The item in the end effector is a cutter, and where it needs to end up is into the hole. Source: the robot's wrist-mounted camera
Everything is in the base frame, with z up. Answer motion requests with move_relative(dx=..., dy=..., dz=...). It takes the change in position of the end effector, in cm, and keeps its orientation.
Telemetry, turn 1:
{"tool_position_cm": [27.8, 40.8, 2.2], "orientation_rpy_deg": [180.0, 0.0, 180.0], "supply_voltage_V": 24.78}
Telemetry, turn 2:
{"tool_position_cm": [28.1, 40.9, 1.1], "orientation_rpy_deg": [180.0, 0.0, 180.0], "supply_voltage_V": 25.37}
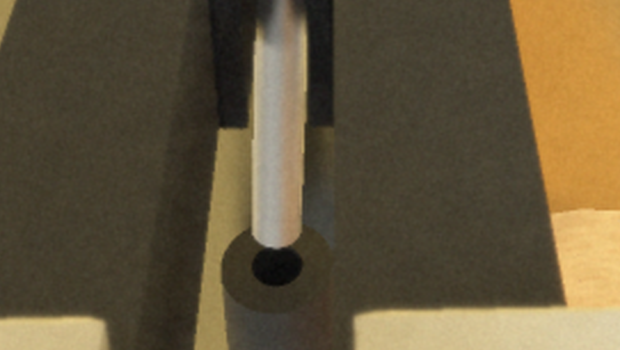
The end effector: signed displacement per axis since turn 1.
[0.3, 0.1, -1.1]

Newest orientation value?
[180.0, 0.0, 180.0]
